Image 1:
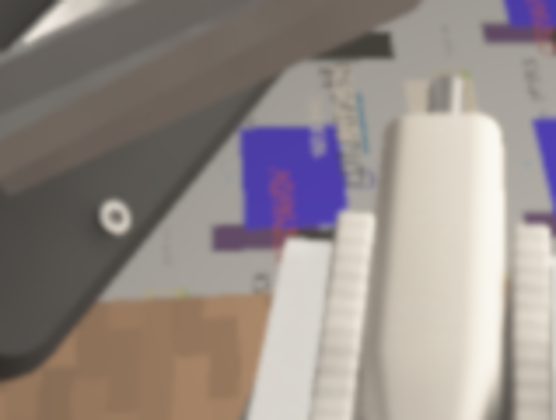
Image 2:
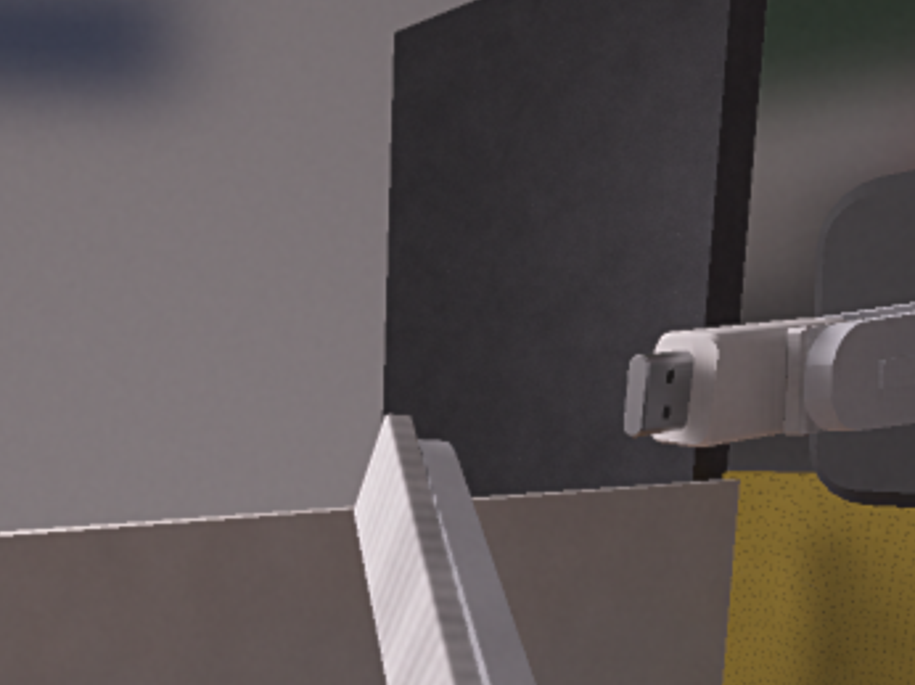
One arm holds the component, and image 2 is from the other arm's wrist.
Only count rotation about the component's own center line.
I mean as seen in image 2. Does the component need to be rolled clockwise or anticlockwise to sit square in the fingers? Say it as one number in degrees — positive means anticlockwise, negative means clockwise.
6
